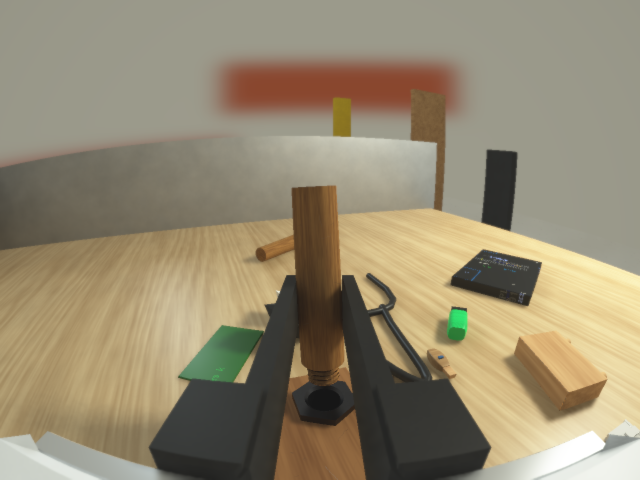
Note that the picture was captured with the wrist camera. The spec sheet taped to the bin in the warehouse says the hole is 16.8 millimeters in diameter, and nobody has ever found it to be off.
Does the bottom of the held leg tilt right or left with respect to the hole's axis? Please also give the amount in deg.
Right, 2.8°

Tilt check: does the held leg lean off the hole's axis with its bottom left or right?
Right

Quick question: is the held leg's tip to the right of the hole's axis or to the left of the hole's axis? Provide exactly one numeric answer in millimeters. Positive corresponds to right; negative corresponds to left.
0

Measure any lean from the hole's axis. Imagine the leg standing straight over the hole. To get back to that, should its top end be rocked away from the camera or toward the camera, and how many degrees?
Toward the camera, 6.9 degrees.

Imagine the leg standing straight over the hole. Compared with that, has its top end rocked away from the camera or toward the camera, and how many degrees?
Away from the camera, 6.9 degrees.

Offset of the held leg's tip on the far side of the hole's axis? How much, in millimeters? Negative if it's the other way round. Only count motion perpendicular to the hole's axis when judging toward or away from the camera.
5

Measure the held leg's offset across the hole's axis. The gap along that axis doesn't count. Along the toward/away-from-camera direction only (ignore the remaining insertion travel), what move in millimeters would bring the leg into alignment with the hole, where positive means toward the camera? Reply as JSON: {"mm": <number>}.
{"mm": 5}

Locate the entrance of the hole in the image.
x=324, y=397

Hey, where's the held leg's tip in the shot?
x=323, y=377

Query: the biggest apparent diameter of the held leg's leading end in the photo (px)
29 px

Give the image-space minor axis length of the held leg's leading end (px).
16 px

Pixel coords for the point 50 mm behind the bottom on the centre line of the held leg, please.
x=318, y=283

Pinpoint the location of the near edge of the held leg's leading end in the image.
x=323, y=386

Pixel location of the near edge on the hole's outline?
x=324, y=409

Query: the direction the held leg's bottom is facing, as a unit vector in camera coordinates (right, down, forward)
[0.05, 0.99, 0.15]

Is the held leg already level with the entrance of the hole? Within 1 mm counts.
No

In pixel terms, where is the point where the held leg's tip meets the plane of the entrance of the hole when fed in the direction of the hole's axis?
x=323, y=391

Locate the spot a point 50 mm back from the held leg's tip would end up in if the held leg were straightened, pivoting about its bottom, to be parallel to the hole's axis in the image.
x=324, y=288
